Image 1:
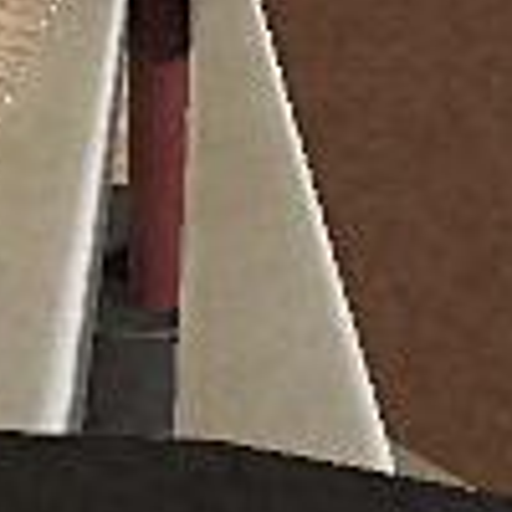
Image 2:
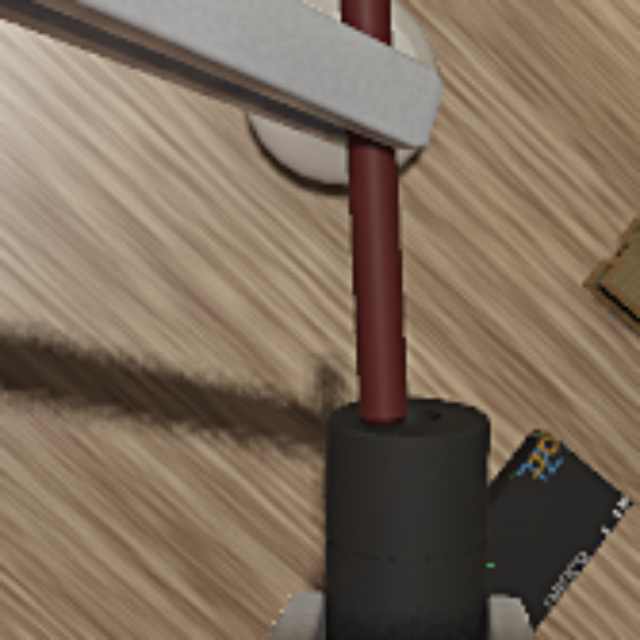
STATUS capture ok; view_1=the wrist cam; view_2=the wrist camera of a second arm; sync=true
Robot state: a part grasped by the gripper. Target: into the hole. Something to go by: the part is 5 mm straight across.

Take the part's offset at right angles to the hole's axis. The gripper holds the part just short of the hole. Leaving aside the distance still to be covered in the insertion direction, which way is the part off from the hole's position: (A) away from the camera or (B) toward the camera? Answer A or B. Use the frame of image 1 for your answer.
B
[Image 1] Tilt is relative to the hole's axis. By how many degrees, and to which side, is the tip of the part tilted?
6° to the right
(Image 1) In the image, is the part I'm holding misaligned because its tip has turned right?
Yes
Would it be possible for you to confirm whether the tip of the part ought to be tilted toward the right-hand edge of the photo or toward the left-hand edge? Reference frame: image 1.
It ought to be tilted toward the left-hand edge.
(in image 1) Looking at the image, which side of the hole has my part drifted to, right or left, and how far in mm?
Right, 2.2 mm
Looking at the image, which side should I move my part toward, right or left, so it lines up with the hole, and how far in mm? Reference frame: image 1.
Left, 2.2 mm
